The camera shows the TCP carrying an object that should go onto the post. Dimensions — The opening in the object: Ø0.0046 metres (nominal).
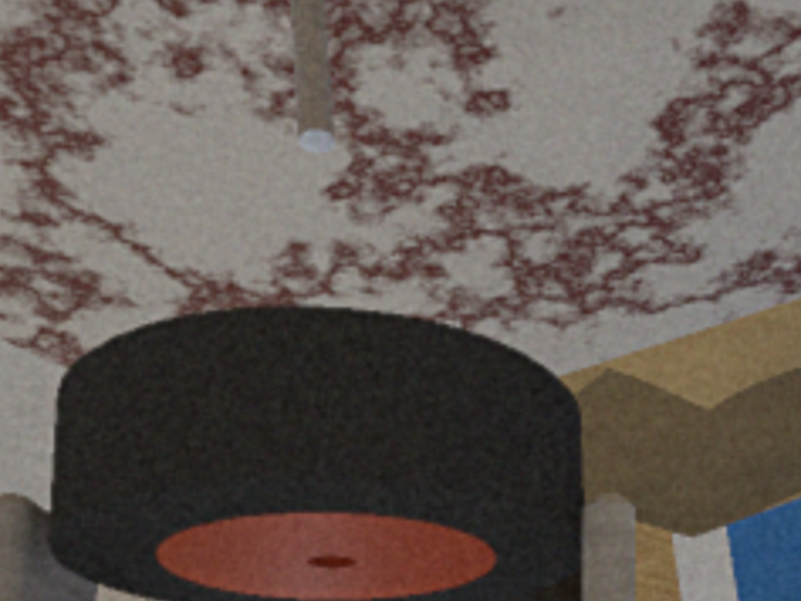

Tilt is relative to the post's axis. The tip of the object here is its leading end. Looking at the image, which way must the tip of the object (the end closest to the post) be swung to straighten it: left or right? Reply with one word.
left
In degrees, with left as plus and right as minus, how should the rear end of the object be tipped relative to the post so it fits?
-4°
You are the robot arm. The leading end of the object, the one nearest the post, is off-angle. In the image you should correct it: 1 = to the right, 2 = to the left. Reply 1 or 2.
2
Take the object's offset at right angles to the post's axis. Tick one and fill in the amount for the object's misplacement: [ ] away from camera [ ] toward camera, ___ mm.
Toward camera, 2.7 mm
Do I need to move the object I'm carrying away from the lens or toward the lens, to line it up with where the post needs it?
I need to move it away from the lens.
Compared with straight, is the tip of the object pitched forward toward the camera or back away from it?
The tip is pitched forward toward the camera.
